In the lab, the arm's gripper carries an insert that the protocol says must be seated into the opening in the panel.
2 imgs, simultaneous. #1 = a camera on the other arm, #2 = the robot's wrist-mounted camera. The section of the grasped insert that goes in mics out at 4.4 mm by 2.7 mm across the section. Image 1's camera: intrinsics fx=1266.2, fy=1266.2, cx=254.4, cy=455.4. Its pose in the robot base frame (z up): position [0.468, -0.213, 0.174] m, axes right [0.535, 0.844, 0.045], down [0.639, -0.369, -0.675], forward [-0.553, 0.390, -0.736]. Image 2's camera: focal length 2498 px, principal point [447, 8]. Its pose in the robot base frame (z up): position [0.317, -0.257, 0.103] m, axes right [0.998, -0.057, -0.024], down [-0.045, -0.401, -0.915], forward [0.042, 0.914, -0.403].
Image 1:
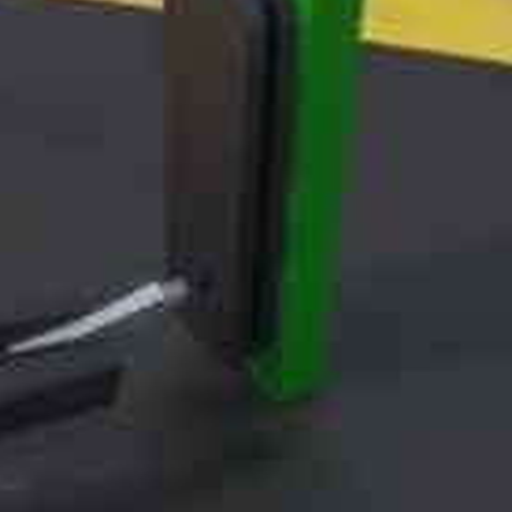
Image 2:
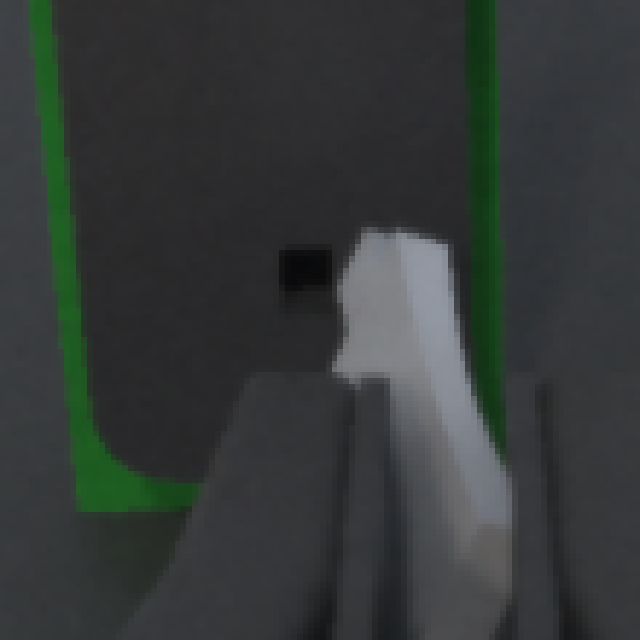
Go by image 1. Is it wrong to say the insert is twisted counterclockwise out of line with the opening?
Yes
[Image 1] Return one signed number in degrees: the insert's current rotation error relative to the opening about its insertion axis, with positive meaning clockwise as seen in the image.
24.8
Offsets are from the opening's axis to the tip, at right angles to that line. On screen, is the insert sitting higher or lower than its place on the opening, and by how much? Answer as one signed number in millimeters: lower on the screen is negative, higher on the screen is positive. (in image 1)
+1 mm
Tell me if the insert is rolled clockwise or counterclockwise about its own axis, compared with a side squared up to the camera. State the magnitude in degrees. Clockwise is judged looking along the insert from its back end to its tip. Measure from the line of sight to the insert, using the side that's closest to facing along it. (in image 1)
Can't tell exactly from this view: probably between 16.0° clockwise and 53.0° counterclockwise. A closer look or another angle would help.
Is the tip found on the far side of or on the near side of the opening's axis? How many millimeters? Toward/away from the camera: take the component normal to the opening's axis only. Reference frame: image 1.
7 mm to the near side
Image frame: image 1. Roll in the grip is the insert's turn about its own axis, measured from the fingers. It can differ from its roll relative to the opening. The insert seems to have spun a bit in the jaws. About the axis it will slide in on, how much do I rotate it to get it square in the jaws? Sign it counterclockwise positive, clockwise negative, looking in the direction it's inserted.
23.4°
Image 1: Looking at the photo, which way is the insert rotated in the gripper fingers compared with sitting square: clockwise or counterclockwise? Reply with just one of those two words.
clockwise
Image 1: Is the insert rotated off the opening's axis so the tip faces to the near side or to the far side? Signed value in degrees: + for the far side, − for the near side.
+4.2
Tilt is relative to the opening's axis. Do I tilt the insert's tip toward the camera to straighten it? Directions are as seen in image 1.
Yes.
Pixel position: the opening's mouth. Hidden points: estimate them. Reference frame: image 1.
[204, 286]
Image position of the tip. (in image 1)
[181, 290]
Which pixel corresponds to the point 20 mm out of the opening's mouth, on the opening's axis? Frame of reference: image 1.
[108, 322]
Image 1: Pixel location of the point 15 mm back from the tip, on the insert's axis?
[110, 322]
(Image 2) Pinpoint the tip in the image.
[372, 263]
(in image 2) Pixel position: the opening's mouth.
[306, 281]
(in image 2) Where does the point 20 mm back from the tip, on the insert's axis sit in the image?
[421, 447]
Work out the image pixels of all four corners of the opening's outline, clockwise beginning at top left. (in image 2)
[278, 249], [331, 246], [334, 314], [282, 316]
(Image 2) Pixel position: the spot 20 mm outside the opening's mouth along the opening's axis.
[308, 459]
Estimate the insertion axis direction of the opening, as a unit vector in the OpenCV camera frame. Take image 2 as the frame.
[-0.06, -0.40, 0.91]
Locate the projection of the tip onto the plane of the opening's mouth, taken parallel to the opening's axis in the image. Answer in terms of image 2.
[369, 205]
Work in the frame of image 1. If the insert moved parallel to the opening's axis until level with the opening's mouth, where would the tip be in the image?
[216, 277]
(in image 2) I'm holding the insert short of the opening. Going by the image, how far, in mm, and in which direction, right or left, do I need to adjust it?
4 mm, left
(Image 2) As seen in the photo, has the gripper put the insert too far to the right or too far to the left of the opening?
It has put it too far to the right.
